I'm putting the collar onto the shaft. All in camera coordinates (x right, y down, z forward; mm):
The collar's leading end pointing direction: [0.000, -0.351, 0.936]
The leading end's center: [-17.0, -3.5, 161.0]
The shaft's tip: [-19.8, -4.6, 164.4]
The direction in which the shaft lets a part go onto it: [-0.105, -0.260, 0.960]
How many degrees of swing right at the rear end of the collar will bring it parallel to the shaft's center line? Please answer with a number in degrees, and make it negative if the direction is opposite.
+6.0
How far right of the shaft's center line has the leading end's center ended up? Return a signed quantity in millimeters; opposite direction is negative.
+2
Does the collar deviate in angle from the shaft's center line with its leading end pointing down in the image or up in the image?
Up
